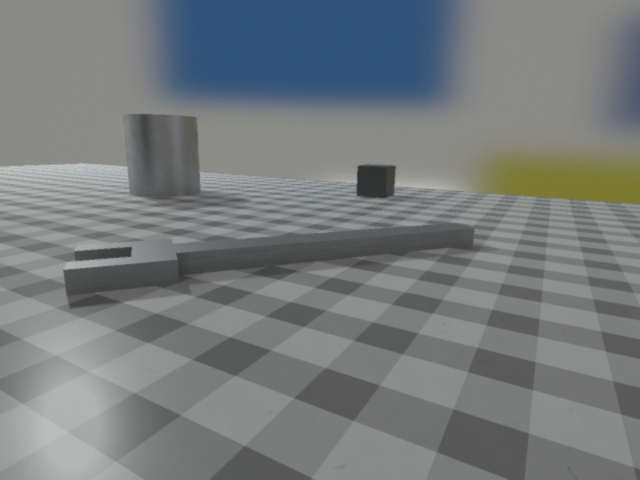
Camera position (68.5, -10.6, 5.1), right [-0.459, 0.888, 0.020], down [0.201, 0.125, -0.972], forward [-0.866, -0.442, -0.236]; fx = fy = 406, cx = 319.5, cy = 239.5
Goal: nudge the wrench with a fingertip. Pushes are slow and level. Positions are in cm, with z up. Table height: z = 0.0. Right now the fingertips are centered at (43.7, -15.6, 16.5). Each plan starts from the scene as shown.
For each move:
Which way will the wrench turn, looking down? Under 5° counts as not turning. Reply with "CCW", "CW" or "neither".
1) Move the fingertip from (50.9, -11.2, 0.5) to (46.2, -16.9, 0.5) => CCW
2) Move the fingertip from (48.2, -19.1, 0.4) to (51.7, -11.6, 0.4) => CW
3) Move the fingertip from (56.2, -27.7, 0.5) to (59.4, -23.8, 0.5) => CCW
